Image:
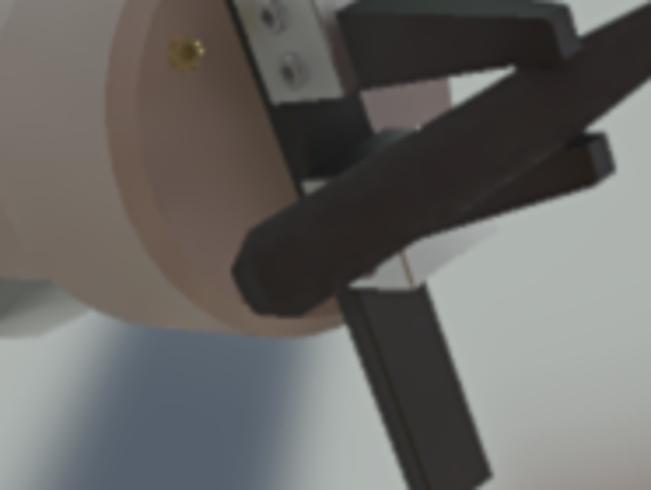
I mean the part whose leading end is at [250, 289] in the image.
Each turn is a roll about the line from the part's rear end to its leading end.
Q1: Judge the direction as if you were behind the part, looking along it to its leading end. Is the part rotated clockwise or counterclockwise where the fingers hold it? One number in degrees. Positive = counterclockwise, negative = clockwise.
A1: -12
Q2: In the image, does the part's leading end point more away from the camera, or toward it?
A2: toward
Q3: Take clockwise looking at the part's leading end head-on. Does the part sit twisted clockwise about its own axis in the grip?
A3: no
